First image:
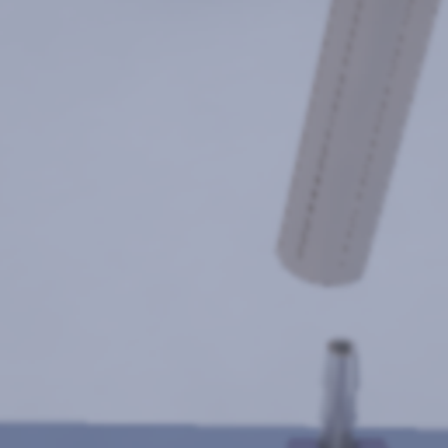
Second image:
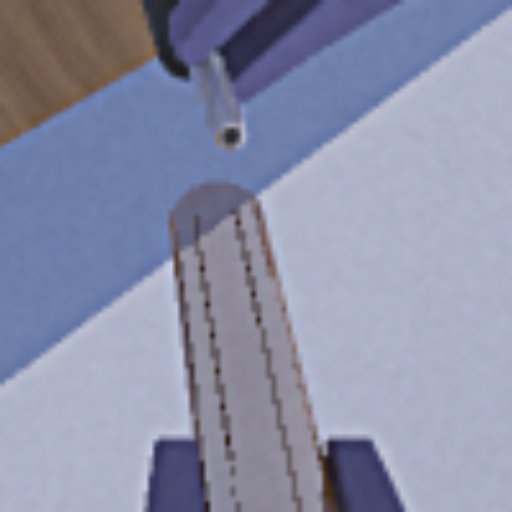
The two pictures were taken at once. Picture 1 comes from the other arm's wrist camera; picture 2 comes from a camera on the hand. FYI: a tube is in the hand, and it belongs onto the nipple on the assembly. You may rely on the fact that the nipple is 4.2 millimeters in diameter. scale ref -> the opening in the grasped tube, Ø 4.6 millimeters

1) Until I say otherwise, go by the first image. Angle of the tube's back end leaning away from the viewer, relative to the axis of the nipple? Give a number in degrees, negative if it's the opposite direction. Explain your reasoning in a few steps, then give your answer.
If it were straight, the tube would be seen about 56° from end-on
It's seen about 56° from end-on
Its back end leans 56 - 56 = 0°
Answer: 0
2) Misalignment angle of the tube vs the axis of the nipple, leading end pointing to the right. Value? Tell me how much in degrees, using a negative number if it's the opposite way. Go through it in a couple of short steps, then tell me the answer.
Leading end at (320, 260)
20 mm back along its center line: (362, 92)
If it were straight, that would be at (329, 87)
The difference has a component of 33.3 px to the right
At about 10.4 px/mm, that's 33.3 / 10.4 = 3.2 mm
Its back end leans asin(3.2 / 20) = 9° that way, so its leading end points to the left
Answer: -9
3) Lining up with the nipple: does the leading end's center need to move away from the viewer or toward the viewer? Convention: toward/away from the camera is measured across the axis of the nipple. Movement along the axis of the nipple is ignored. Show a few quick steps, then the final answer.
The first image: leading end at (320, 260), nipple at (342, 347)
The second image: leading end at (217, 223), nipple at (231, 137)
Let g be the gap along the axis, d the offset away from the first image's camera, and s the offset to the right in the first image
s ≈ -2.9 mm
In the first image it looks 8.7 mm out along the axis: 0.78 g + 0.62 d + 0.01 s = 8.7
In the second image it looks -4.3 mm across the axis (right is positive): -0.93 d - 0.37 s = -4.3
Solving: g = 6.6 mm, d = 5.8 mm
Answer: Toward
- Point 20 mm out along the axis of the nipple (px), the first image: (354, 178)
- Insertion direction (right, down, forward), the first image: [0.00, 0.88, 0.47]
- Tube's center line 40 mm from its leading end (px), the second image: (260, 467)
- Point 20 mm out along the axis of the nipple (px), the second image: (272, 250)
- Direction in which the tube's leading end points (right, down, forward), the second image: [0.02, -0.35, 0.93]
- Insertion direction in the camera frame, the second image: [-0.08, -0.47, 0.88]
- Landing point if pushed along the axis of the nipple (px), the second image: (205, 186)
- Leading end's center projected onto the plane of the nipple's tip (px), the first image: (317, 311)
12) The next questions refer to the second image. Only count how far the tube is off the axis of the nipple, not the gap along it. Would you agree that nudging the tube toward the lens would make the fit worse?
No
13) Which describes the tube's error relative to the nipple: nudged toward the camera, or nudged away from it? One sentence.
It's nudged away from the camera.
